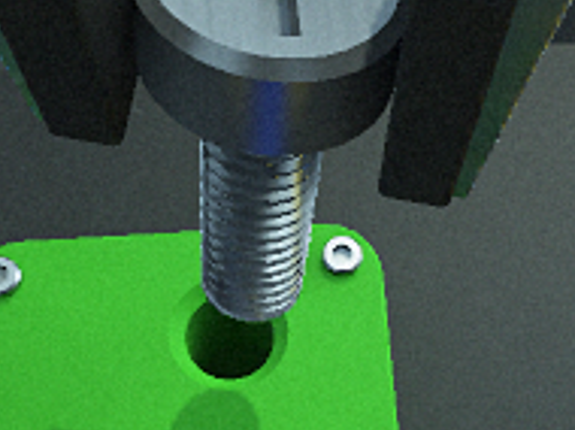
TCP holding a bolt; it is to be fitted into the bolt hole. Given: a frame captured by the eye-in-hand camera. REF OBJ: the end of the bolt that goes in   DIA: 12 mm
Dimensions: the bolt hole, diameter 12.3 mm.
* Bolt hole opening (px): (228, 332)
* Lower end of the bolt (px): (251, 283)
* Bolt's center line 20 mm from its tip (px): (260, 160)
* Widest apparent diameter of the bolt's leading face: 99 px
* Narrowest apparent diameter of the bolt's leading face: 79 px
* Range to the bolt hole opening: 13.6 cm
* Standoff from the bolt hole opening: 19.1 mm
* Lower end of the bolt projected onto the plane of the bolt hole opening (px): (262, 336)
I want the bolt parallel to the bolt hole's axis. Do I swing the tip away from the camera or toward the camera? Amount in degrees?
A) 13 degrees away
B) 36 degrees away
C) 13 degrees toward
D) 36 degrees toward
A
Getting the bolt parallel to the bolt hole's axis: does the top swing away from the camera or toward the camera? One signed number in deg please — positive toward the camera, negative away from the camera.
13
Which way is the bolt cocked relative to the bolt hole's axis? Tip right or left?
Left
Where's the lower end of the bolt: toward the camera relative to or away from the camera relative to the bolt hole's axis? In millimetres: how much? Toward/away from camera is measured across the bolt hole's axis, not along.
1.7 mm toward
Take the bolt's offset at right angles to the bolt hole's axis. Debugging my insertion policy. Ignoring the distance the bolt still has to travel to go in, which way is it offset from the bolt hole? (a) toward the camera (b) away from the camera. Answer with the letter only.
a
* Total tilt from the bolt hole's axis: 16 degrees
